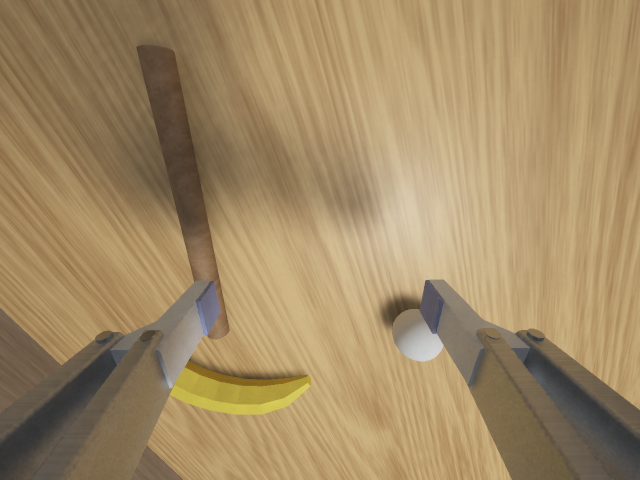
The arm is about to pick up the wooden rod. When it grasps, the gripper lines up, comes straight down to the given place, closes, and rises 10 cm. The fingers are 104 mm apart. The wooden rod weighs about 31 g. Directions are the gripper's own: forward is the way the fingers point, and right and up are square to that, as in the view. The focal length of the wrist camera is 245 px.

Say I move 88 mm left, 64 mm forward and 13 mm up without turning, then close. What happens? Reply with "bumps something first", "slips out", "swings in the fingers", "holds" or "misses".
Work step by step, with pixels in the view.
Open fingertips: (126, 228) and (269, 228)
Their height above the table: 8 mm
Way in: clear.
The fingers overlap it by 10 mm from their tips.
Width at the pads: 17 mm
Once gripped, the pads press on it head-on.
Weight: about 31 g
Center of mass: (194, 223), 5 mm horizontally from the middle of where it's gripped
The pads can hold that.
Answer: holds

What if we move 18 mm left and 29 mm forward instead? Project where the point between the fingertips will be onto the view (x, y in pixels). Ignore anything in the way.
(290, 268)
